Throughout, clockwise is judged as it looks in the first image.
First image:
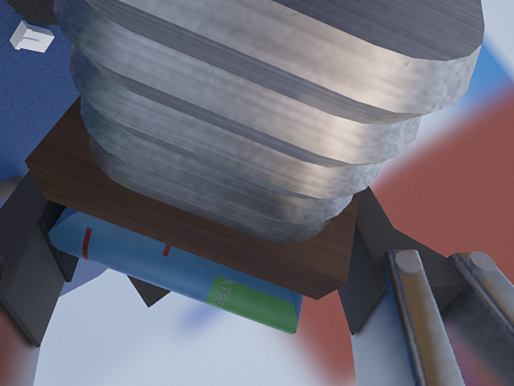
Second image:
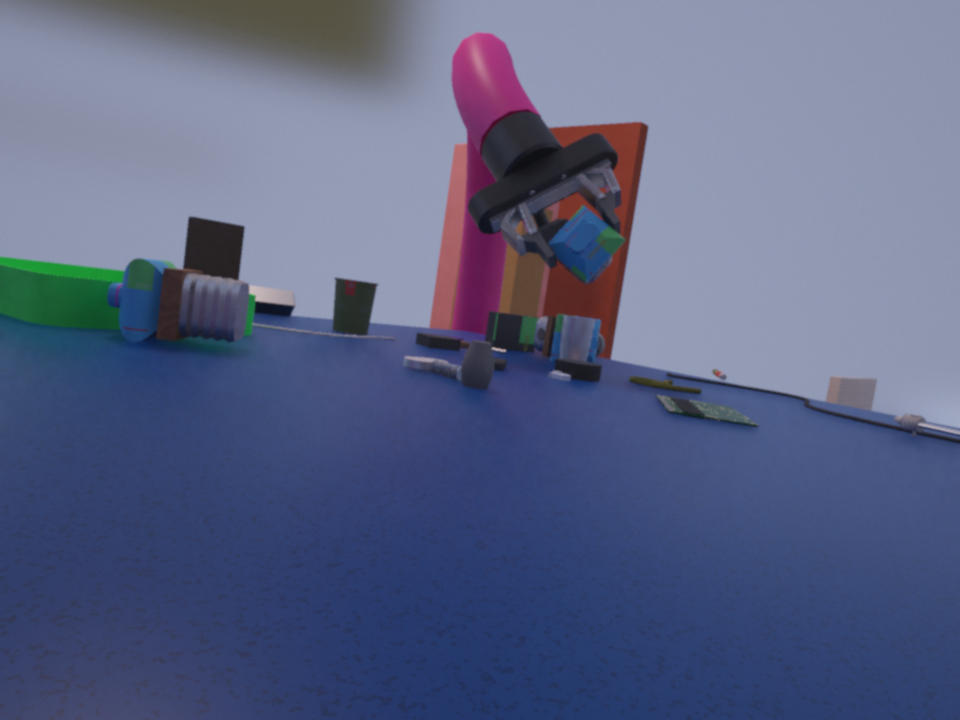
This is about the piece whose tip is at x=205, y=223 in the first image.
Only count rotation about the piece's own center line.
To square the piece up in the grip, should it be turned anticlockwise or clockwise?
Anticlockwise
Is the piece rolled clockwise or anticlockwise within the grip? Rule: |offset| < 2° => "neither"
Clockwise
